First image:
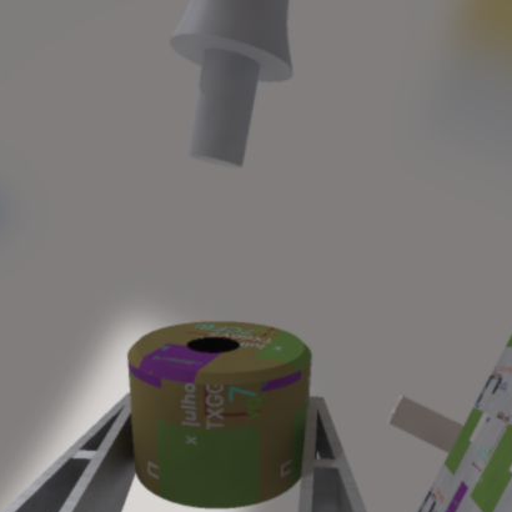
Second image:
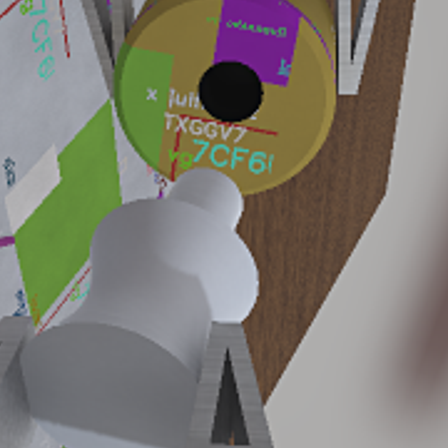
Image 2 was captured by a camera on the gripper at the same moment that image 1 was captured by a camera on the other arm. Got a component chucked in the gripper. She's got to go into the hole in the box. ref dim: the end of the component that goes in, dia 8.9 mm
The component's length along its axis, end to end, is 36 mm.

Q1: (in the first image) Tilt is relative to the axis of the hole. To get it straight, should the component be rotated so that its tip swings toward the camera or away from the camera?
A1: Away from the camera
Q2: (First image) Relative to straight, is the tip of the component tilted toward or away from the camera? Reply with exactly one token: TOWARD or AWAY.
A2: TOWARD
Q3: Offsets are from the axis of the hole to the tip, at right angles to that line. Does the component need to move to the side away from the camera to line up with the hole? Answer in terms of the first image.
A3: No
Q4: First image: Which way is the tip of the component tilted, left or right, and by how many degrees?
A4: Left, 10 degrees
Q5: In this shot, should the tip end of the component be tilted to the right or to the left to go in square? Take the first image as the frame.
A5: It should be tilted to the right.
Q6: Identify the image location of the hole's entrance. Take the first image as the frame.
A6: [213, 344]
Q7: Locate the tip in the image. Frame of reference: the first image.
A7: [215, 161]
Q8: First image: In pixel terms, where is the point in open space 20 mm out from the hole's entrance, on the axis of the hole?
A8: [212, 229]
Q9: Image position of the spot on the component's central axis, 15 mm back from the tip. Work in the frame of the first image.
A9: [232, 60]
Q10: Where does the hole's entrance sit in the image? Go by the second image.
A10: [230, 92]
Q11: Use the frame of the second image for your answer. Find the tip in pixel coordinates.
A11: [208, 197]
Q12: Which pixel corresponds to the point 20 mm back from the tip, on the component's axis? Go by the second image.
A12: [159, 299]
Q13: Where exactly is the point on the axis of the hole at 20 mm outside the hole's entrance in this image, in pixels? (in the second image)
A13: [216, 148]
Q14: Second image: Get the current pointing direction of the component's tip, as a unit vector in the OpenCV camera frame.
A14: [0.23, -0.59, 0.77]
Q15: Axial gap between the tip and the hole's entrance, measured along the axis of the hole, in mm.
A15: 30.4 mm
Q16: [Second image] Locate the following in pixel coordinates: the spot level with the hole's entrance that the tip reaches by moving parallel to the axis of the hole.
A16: [230, 104]
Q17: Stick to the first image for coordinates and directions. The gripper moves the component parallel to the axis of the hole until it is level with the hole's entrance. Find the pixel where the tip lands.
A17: [216, 341]
